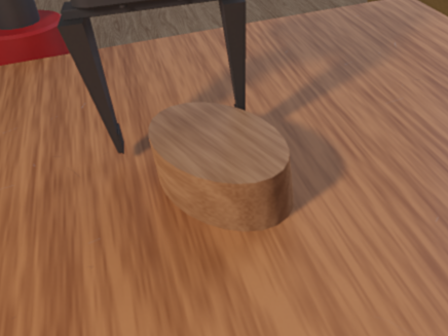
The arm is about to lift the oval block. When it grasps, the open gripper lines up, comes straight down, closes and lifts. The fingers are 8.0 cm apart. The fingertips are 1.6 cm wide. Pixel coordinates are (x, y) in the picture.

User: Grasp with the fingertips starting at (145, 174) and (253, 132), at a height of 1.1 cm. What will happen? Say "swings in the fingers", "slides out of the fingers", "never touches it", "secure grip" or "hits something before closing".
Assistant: secure grip
